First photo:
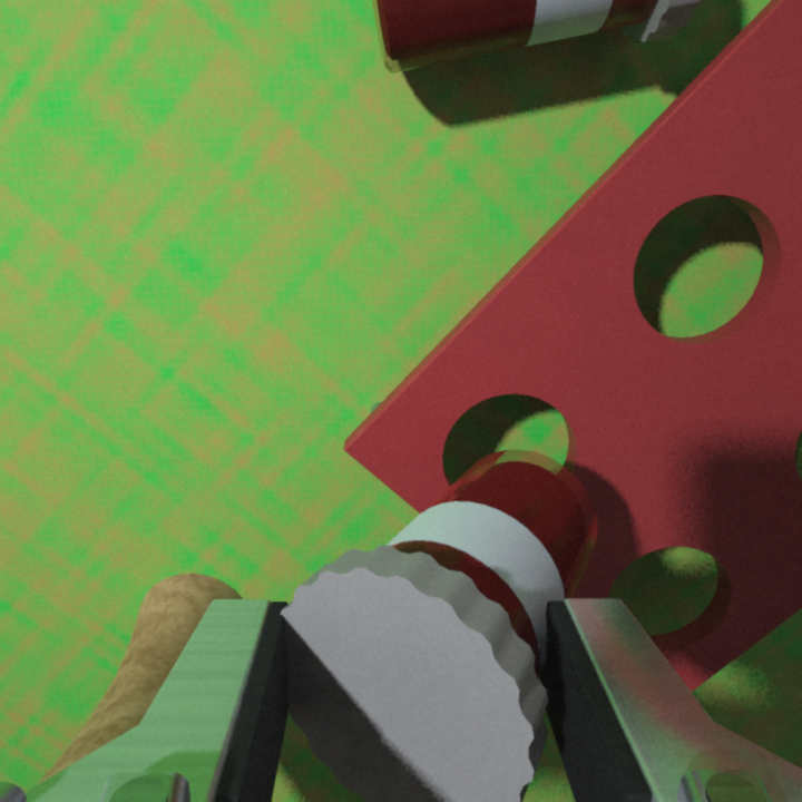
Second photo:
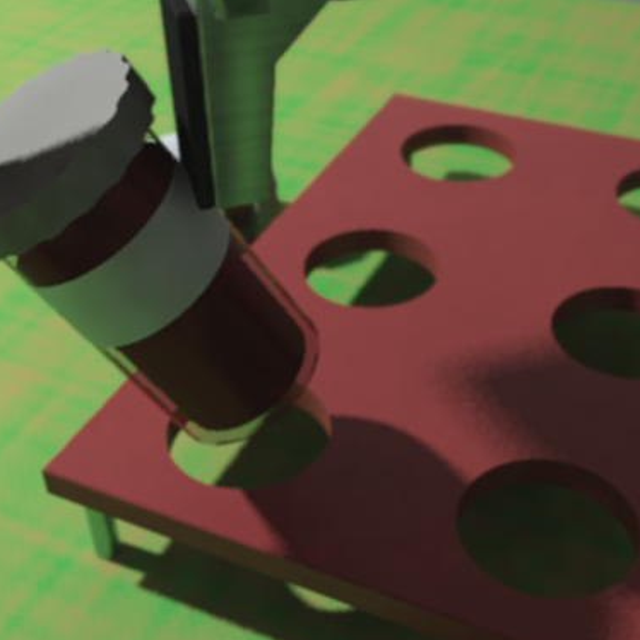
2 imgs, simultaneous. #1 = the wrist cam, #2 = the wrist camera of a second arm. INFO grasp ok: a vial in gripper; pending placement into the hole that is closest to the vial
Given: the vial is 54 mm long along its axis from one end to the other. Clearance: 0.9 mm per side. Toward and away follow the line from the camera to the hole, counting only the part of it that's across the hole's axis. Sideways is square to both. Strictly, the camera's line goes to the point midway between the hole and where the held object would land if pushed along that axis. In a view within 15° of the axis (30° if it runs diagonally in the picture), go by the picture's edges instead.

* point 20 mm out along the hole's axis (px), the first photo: [531, 502]
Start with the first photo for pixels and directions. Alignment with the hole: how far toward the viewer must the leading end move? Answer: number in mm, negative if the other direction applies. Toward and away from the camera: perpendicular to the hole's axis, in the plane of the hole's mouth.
4.5
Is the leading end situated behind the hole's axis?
yes
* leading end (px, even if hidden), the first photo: [525, 515]
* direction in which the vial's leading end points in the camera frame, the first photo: [0.48, -0.22, 0.85]
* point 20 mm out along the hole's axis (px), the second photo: [240, 339]
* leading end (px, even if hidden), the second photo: [250, 377]
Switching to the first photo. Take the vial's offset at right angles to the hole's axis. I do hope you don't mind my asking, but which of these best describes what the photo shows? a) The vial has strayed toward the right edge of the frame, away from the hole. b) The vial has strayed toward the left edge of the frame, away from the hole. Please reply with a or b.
b
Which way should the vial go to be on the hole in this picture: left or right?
right
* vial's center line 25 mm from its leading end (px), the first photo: [479, 579]
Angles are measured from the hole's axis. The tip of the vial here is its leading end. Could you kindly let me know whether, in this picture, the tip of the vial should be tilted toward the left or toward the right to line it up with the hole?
The tip should be tilted toward the left.
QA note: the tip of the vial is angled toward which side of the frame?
Right
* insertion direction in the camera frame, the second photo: [0.02, 0.78, 0.62]
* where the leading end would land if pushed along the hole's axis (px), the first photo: [509, 478]
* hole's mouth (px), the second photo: [248, 428]
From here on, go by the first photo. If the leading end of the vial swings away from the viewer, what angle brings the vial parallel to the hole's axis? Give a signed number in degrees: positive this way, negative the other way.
-16.0
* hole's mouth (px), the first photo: [509, 457]
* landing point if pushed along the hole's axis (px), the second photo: [257, 447]
